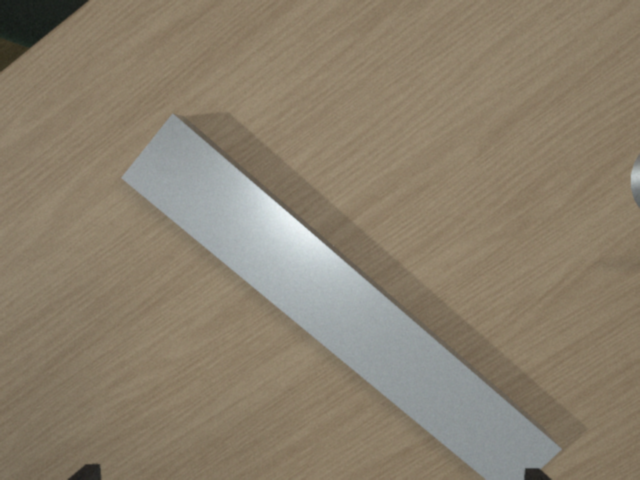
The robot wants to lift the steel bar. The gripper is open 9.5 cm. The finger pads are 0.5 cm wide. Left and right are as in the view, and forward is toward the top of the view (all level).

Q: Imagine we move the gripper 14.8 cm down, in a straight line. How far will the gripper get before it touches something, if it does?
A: All the way

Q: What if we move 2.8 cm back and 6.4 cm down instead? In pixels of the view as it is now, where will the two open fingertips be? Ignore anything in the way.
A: [184, 425] and [444, 428]

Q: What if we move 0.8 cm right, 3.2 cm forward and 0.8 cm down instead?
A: [137, 323] and [553, 328]

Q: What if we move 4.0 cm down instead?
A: [159, 386] and [468, 389]

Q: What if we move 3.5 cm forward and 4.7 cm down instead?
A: [159, 269] and [468, 273]
